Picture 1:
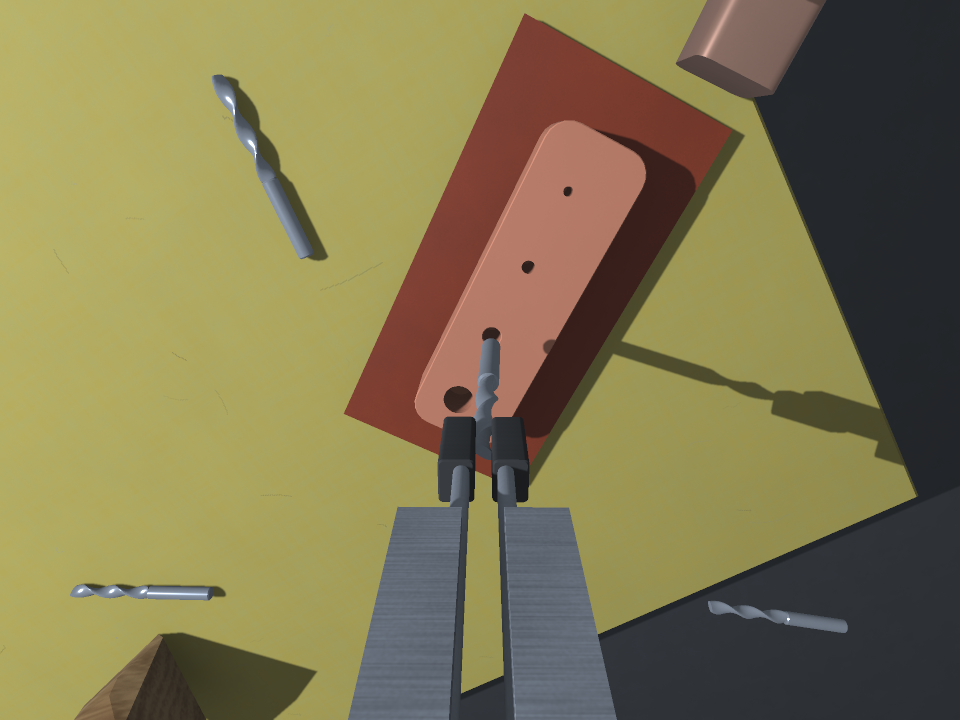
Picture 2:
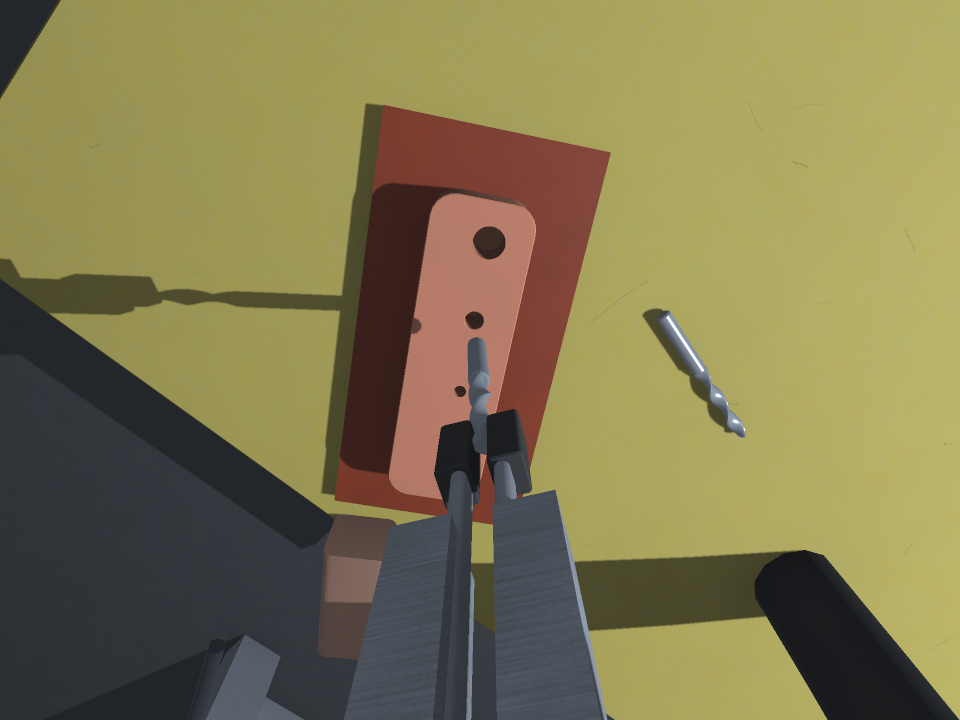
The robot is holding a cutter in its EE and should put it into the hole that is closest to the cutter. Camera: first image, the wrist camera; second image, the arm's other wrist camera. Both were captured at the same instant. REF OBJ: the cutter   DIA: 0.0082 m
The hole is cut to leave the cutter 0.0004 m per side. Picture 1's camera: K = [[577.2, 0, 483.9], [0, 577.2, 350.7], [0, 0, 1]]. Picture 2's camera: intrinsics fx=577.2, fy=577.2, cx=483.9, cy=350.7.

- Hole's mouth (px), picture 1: (491, 336)
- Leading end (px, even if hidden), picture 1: (491, 346)
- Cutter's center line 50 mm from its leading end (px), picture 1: (487, 393)
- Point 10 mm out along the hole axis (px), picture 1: (491, 343)
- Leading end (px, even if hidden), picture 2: (476, 345)
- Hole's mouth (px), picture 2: (473, 320)
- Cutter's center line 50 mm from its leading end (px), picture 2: (479, 391)
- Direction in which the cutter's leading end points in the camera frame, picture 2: [-0.04, -0.35, 0.94]
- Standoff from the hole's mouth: 24.8 mm
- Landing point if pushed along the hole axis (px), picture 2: (476, 327)
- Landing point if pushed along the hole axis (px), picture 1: (491, 328)
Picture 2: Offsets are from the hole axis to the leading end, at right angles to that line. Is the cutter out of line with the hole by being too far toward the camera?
No
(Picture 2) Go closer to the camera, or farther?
Closer.
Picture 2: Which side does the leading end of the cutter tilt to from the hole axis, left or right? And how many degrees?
Left, 1.1°
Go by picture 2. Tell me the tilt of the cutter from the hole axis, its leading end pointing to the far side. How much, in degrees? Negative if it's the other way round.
0.2
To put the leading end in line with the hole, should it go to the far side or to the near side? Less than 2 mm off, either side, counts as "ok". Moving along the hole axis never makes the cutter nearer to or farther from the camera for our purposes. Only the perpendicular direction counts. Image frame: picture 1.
Far side
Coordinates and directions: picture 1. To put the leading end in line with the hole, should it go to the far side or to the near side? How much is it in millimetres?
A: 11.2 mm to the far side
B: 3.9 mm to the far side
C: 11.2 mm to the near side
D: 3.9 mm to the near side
B
